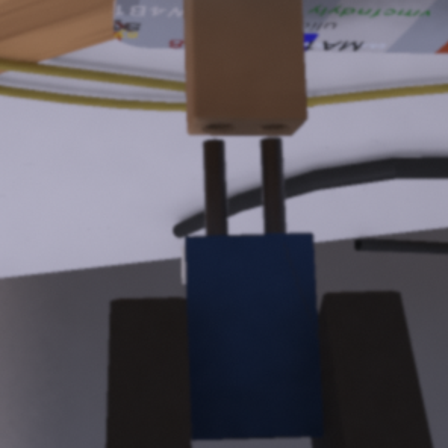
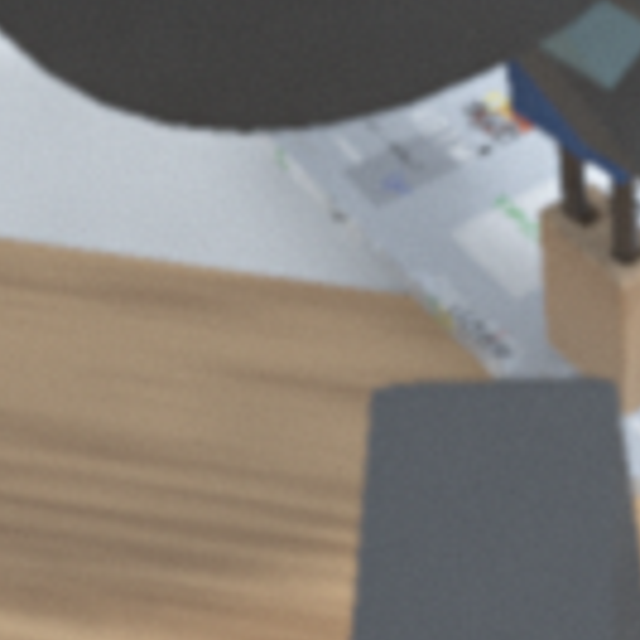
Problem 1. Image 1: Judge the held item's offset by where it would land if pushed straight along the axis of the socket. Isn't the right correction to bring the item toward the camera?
No

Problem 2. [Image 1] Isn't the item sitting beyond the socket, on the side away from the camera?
No

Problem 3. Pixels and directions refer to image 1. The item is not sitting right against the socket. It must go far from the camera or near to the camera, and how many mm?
Far from the camera, by 1.7 mm.
